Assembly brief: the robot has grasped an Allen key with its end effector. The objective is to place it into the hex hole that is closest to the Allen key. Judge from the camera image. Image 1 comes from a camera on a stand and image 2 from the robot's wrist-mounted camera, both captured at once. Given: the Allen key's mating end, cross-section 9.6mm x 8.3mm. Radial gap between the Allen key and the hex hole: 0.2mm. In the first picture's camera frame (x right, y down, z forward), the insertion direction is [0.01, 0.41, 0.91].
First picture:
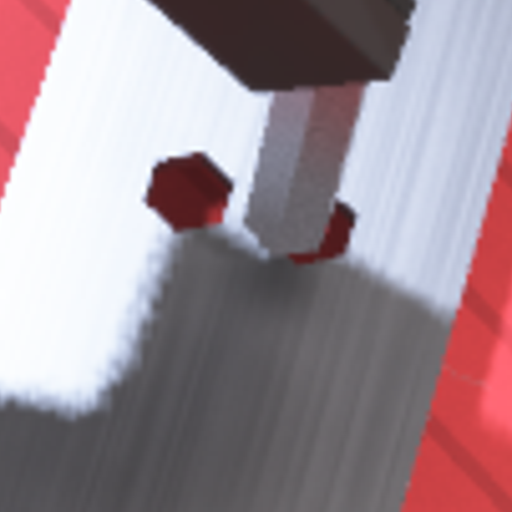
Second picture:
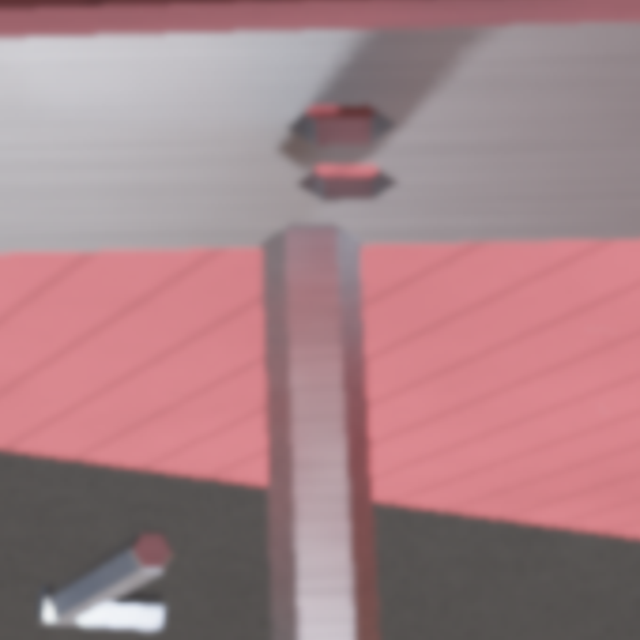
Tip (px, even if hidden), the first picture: [287, 220]
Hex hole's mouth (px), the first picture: [311, 224]
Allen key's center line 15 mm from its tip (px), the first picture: [305, 150]
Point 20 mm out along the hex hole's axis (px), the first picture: [325, 134]
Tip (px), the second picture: [310, 236]
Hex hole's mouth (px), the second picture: [346, 183]
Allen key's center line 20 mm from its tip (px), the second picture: [318, 439]
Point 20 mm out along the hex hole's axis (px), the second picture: [348, 377]
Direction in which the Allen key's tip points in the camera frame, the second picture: [-0.04, -0.95, 0.31]
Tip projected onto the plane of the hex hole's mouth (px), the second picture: [310, 175]
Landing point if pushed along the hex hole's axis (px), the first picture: [283, 247]
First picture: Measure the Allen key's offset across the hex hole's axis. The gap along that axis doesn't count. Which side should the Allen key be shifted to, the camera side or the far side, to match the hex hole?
The far side, 3.2 mm.
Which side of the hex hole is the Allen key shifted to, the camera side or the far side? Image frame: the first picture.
The camera side, 3.2 mm.
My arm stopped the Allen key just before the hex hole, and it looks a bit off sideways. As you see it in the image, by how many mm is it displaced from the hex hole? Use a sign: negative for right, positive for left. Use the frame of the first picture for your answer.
+2.5 mm
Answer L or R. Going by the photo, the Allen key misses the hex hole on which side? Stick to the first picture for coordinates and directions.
L
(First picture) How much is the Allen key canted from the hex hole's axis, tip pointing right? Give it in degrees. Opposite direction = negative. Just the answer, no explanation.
-3.0
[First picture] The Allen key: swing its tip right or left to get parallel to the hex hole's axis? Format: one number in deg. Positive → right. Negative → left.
3.0
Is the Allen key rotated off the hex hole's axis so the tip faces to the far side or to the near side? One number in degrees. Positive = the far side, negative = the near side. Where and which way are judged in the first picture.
-1.5
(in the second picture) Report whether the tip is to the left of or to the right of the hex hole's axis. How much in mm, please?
Left, 3.6 mm
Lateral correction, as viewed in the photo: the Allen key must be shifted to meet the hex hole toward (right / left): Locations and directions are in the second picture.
Right
